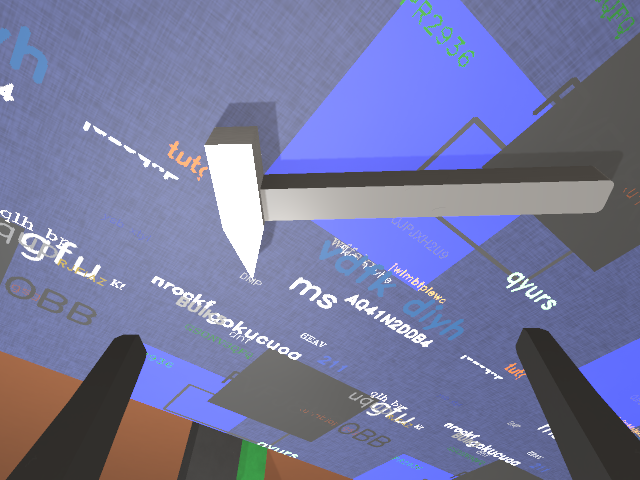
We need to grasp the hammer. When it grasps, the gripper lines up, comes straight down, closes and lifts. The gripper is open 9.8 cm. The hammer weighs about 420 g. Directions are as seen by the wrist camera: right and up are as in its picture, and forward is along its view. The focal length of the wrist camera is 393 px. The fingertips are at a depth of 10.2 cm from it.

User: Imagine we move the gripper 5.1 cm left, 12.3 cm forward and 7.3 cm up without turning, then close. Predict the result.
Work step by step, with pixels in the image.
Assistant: Open fingertips: (150, 161) and (320, 156)
Their height above the table: 1.2 cm
Way in: clear.
The fingers overlap it by 1.3 cm from their tips.
Width at the pads: 2.4 cm
Once gripped, the pads press on it head-on.
Weight: about 420 g
Center of mass: (265, 195), 2.8 cm horizontally from the middle of where it's gripped
The pads can hold that.
Answer: It's held firmly, and lifts cleanly.
